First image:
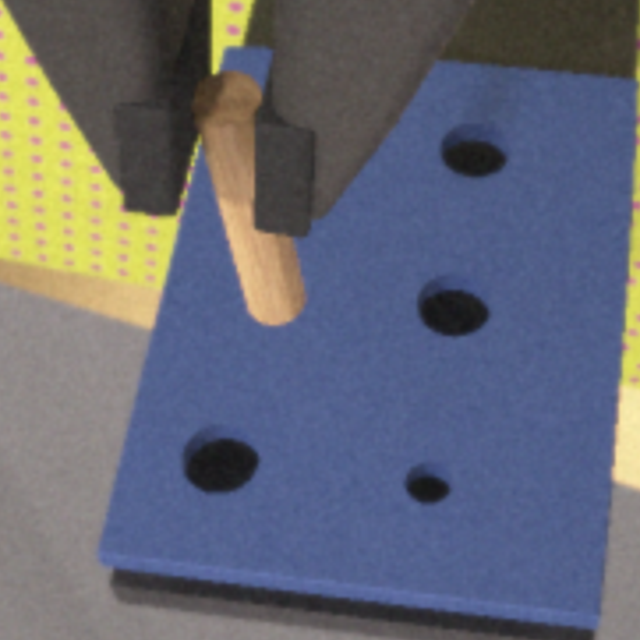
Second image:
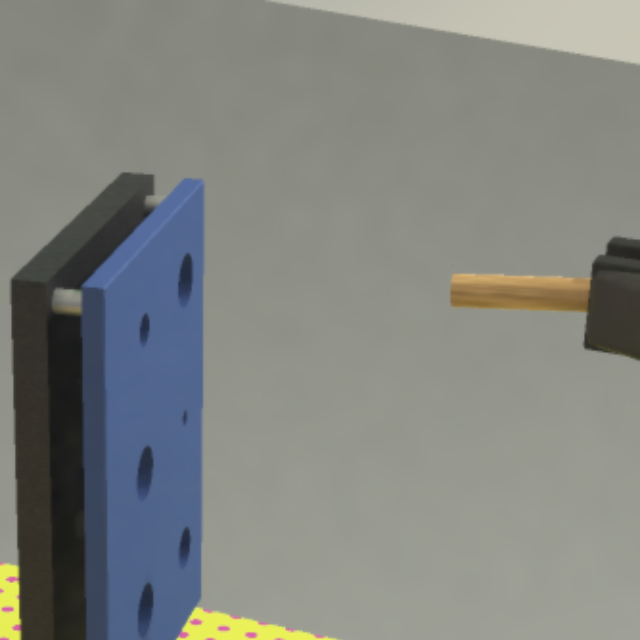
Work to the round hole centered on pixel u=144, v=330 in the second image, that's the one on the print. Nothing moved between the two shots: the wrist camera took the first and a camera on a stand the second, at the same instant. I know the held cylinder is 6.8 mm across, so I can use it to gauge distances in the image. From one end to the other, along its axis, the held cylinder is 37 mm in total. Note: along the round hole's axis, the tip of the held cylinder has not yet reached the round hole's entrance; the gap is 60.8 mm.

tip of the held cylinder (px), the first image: [276, 299]
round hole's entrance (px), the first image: [428, 482]
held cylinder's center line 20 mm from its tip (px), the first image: [251, 201]
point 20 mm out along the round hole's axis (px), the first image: [427, 418]
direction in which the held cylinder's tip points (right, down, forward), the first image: [0.15, 0.38, 0.91]
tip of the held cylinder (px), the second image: [452, 290]
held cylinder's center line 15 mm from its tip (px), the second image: [526, 293]
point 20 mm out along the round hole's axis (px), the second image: [238, 339]
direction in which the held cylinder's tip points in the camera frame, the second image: [-0.97, -0.05, 0.25]
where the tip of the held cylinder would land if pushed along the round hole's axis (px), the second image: [165, 264]
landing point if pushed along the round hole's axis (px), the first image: [314, 523]
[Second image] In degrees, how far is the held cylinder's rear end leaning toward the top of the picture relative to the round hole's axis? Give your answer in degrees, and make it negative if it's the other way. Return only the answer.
+3.1
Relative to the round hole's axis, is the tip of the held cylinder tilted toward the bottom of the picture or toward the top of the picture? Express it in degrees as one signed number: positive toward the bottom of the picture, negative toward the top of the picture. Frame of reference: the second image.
+3.1
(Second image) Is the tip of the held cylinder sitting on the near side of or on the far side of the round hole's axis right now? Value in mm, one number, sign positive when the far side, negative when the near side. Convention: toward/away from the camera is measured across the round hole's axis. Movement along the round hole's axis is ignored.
+12
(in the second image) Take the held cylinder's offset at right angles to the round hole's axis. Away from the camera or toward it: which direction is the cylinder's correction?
Toward the camera.
